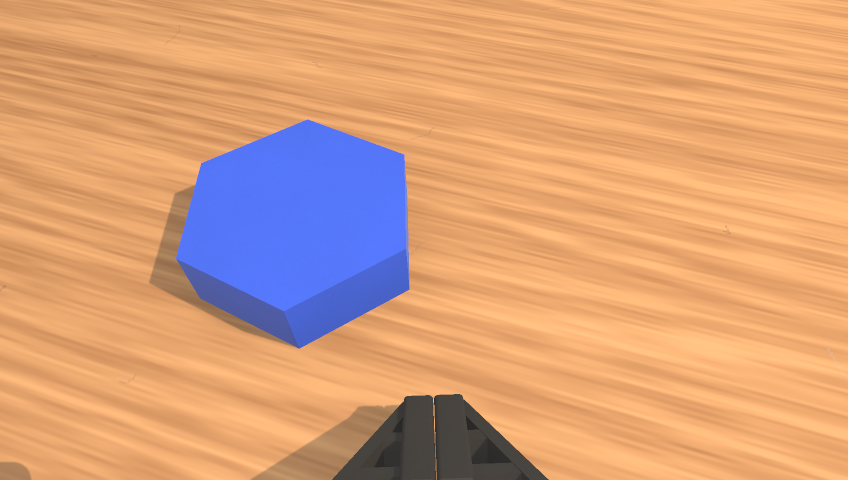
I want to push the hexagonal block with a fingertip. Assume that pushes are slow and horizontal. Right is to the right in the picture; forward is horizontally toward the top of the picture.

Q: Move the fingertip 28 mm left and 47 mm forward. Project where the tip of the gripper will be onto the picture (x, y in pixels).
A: (330, 255)

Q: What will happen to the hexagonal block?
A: It slides along with almost no turn.

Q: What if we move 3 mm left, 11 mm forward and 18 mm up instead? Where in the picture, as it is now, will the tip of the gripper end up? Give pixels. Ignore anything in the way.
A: (417, 339)
